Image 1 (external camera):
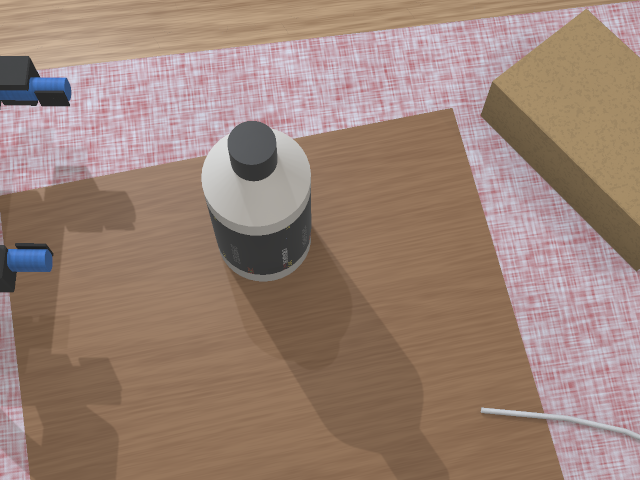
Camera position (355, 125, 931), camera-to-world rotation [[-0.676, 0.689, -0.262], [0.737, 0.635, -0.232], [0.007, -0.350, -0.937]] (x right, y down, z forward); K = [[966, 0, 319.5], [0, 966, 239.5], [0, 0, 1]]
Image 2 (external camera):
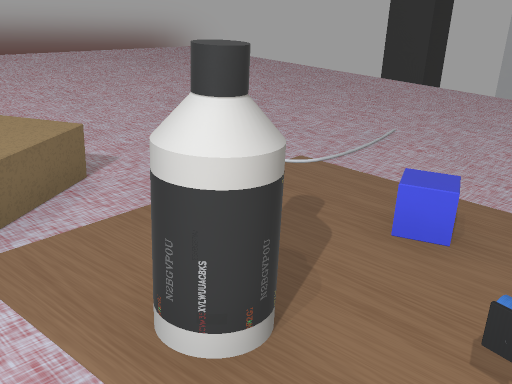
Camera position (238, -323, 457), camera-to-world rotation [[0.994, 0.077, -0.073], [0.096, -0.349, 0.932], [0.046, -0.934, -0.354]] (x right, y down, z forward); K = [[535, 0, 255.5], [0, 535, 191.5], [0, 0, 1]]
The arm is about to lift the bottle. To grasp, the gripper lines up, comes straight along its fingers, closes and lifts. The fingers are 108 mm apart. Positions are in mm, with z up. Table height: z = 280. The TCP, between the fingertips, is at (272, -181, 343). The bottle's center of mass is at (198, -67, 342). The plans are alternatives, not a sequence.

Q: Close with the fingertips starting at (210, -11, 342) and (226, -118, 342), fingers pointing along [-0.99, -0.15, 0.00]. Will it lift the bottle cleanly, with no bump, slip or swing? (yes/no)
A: no

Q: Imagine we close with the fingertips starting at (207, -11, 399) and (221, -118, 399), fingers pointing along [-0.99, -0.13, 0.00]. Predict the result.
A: It slips out of the fingers as they lift.

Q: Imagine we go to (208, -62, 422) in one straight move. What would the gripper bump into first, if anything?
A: Nothing

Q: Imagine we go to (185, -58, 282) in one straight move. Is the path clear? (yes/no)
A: no
